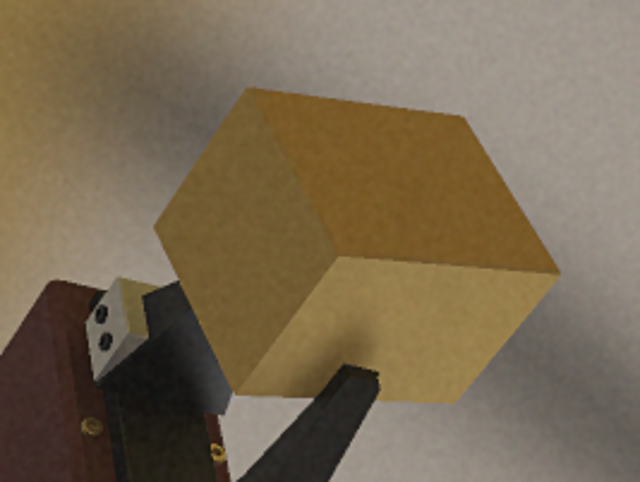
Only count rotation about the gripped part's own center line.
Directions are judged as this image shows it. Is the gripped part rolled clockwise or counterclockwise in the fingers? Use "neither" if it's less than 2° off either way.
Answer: counterclockwise
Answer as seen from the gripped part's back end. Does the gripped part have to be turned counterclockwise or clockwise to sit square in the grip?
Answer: counterclockwise
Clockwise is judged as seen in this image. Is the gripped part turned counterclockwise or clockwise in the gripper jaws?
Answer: counterclockwise
